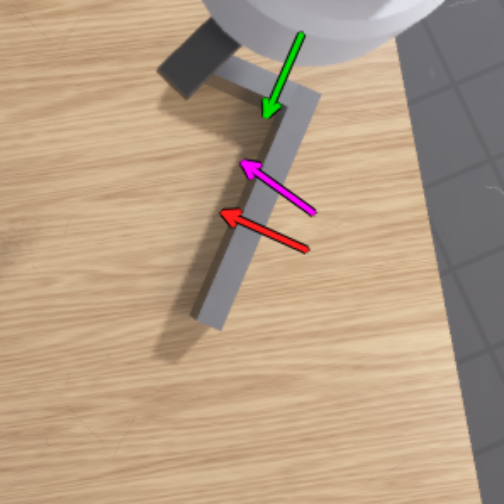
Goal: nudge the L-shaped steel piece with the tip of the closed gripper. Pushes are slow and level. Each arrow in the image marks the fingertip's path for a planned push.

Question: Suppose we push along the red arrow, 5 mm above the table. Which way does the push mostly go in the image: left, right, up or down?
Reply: left

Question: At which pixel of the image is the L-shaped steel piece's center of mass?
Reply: (251, 171)

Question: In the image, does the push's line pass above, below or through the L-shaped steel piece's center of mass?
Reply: Below it

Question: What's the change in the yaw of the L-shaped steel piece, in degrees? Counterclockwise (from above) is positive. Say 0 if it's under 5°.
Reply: -20
